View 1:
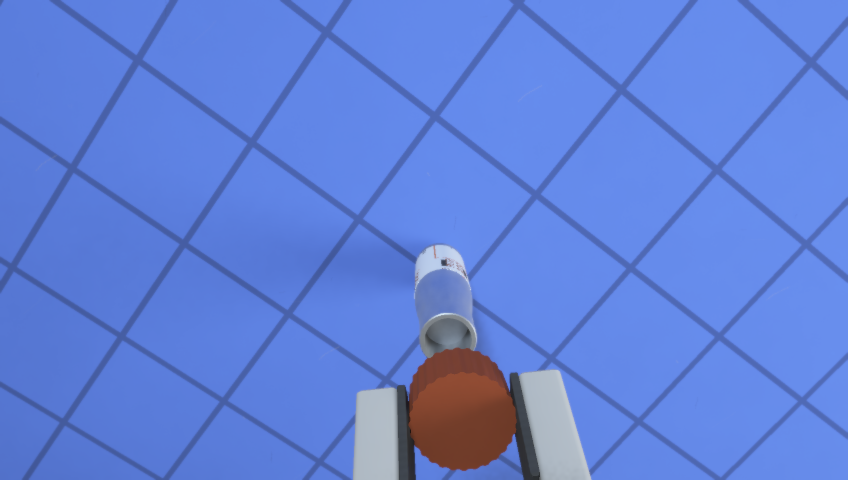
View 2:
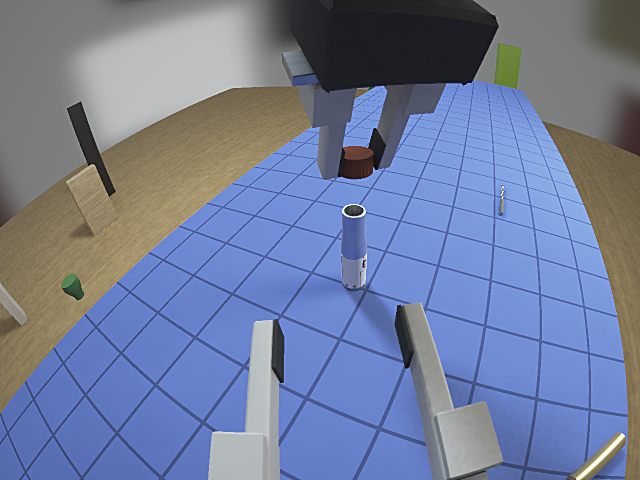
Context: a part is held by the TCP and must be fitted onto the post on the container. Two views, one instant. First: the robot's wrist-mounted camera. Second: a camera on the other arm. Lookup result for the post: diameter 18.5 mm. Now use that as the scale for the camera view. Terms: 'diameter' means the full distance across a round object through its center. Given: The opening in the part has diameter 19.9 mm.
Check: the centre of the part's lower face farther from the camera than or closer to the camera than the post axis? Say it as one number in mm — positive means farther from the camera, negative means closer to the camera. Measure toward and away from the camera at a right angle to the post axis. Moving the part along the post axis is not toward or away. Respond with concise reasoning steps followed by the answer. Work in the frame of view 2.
View 2: leading end at [354, 171], post at [353, 210]
View 1: leading end at [458, 393], post at [448, 340]
Let g be the gap along the axis, d the offset away from view 2's camera, and s the offset to the right in view 2
s ≈ 1.0 mm
In view 2 it looks 27.6 mm out along the axis: 0.82 g + 0.58 d = 27.6
In view 1 it looks 13.9 mm out along the axis: 0.41 g - 0.85 d + 0.33 s = 13.9
Solving: g = 33.5 mm, d = 0.2 mm
=> 0.2
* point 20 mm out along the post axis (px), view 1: [451, 369]
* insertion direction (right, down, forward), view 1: [-0.01, -0.24, 0.97]
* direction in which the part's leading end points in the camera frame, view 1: [-0.02, -0.21, 0.98]
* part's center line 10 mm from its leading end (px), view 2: [354, 158]
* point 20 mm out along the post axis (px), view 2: [353, 188]
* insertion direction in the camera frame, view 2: [0.07, 0.76, 0.65]
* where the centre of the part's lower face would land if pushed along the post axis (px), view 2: [355, 210]
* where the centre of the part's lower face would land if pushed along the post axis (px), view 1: [451, 340]
